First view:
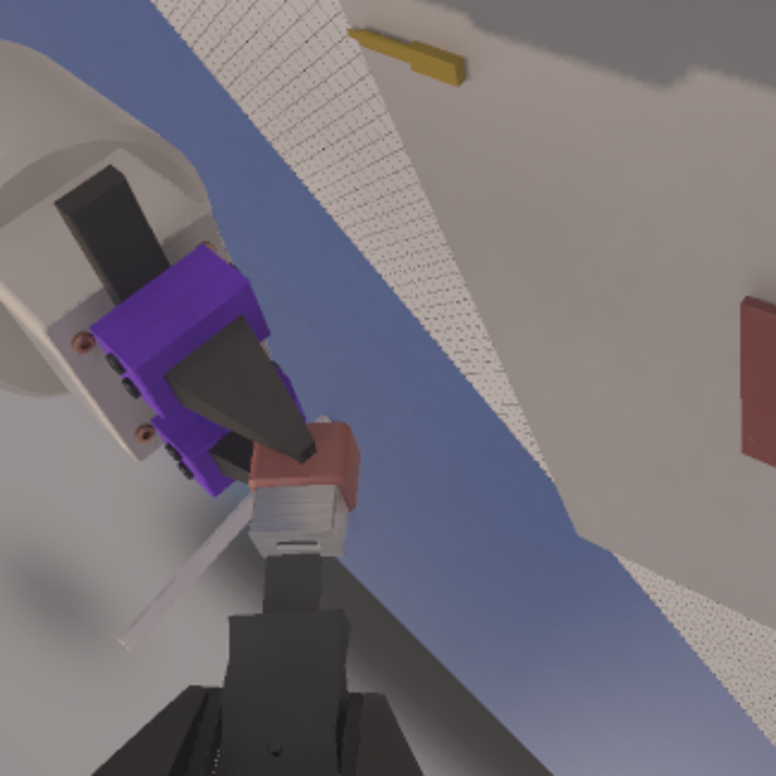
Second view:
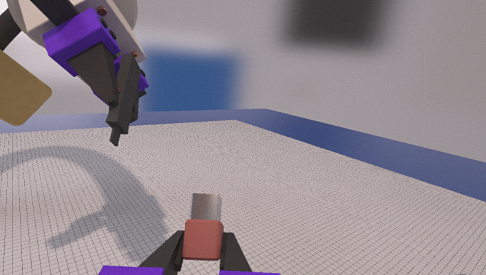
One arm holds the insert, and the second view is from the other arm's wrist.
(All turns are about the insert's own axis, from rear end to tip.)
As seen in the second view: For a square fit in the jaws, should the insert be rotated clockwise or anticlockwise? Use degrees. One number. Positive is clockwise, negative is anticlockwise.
-8.2
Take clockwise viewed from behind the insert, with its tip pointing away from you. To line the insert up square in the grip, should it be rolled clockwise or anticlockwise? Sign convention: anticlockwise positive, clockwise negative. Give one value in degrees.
-8.2
